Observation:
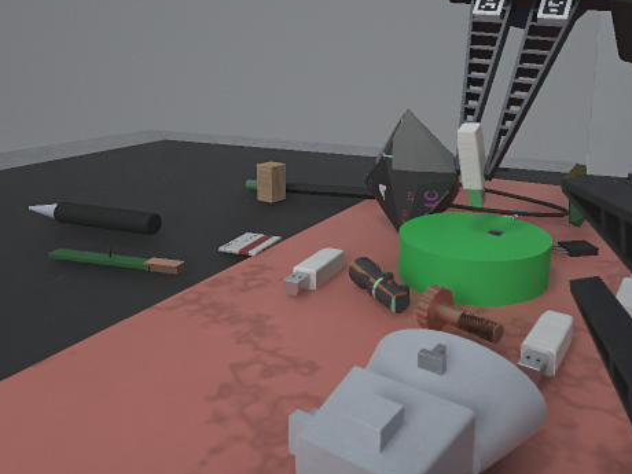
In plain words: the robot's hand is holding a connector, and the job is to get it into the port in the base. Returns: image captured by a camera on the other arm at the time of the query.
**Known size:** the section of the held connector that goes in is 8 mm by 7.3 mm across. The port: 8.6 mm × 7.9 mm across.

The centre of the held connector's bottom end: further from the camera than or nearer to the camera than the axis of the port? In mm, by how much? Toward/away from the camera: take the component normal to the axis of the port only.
Hard to tell from this view: probably between 2.0 mm nearer and 8.0 mm further. I'd look again from closer, or from another side.
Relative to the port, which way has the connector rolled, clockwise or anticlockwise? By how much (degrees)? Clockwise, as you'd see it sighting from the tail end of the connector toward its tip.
Hard to tell from this view: probably between 31° clockwise and 12° anticlockwise. I'd look again from closer, or from another side.
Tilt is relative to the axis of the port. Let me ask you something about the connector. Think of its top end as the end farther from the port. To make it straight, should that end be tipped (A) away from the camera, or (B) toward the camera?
A
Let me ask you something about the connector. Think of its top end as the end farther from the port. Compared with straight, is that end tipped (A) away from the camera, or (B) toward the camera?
B
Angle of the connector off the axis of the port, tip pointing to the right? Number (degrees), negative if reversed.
8
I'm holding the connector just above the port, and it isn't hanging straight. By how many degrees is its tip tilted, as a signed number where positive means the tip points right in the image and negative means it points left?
8°
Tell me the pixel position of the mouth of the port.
(495, 232)
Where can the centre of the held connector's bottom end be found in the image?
(477, 203)
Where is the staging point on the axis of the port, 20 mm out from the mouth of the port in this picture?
(497, 196)
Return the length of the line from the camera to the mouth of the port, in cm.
29.5 cm
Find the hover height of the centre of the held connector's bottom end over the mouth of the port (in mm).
14.8 mm
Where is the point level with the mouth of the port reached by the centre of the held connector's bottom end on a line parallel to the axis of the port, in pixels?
(476, 229)
